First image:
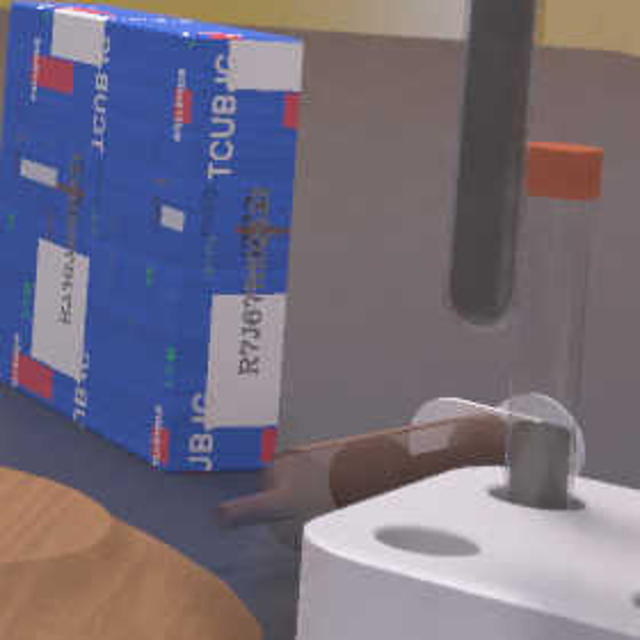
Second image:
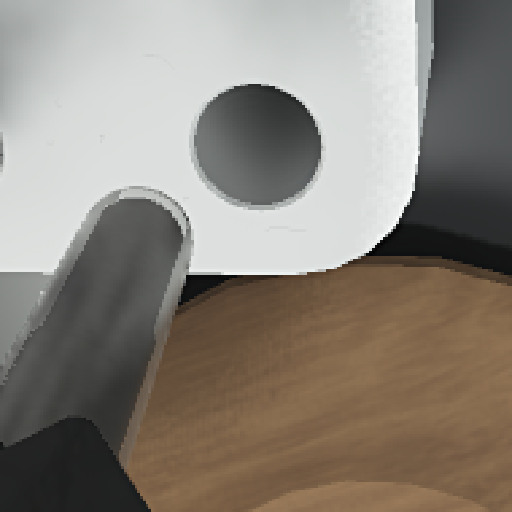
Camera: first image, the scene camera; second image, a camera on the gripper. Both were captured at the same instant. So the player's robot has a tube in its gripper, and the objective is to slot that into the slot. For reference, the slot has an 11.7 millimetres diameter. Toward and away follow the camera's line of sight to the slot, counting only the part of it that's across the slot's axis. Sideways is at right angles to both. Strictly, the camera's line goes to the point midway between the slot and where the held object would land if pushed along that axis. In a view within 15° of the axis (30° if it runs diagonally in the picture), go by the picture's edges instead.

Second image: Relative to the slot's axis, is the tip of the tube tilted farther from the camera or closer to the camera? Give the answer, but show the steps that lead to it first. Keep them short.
If it were straight, the tube would be seen about 27° from end-on
It's seen about 21° from end-on
Its back end leans 27 - 21 = 6° closer to the camera, so its tip points farther from the camera
=> farther

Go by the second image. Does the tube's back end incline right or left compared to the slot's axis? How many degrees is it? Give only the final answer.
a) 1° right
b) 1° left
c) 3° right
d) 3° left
c

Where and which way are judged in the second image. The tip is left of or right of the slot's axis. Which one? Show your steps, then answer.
Tip at [144, 224], slot at [256, 146]
Gap along the axis ≈ 23.5 mm
Pushed straight in, it lands at [206, 123]
Its miss has a component of 55.1 px left
Scale that way ≈ 11.11 px/mm
Offset = 55.1 / 11.11 = 5.0 mm
=> left
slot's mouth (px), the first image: [427, 540]
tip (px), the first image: [477, 331]
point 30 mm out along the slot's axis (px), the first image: [446, 274]
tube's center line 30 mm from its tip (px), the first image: [498, 70]
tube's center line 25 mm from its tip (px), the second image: [80, 372]
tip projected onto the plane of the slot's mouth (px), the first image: [463, 537]

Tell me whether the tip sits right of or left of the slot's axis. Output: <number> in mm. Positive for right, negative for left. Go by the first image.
3.8
